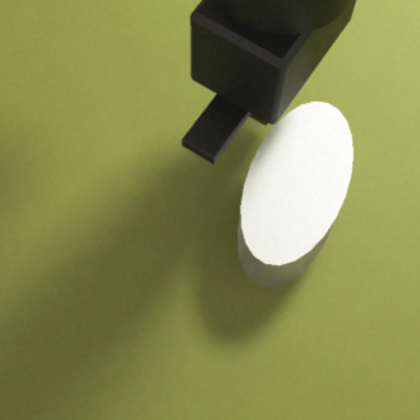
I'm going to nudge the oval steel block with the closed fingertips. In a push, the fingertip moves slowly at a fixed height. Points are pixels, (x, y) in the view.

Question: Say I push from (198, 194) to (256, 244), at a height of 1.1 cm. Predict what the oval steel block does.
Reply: It slides, and turns counterclockwise by about 30° (seen from above).
